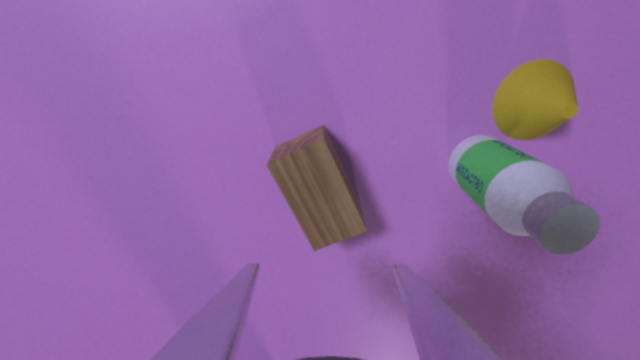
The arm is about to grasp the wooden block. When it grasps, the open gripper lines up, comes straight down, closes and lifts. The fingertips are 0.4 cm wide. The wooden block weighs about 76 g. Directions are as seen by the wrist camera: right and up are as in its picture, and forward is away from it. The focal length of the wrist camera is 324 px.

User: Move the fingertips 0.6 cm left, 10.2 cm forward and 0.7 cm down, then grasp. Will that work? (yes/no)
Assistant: no

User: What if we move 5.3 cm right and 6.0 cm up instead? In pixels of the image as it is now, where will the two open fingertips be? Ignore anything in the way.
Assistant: (373, 137) and (507, 138)

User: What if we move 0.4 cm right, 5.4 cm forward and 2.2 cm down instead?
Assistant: (282, 279) and (380, 280)

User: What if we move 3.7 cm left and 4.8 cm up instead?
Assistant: (180, 162) and (313, 163)

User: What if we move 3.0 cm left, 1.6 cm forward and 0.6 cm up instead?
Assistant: (207, 246) and (328, 247)

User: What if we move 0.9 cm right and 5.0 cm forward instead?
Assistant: (288, 244) and (389, 245)

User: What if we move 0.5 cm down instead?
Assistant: (259, 277) and (393, 278)
